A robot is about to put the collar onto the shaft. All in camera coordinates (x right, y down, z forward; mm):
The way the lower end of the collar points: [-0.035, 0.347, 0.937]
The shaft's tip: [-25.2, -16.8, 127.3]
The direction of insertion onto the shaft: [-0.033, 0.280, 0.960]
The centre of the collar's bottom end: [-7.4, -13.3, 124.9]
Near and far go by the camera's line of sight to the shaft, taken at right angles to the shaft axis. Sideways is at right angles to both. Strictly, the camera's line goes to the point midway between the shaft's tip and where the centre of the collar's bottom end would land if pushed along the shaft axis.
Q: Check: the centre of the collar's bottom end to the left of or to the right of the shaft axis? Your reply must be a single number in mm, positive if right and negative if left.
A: 16
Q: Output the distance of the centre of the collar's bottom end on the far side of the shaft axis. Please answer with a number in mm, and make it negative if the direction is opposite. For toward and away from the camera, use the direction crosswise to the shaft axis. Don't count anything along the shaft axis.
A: -8
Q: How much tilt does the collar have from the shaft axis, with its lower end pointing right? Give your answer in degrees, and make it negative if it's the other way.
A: -1
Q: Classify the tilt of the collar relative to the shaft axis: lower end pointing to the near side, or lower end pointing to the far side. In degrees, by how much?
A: near side, 4 degrees
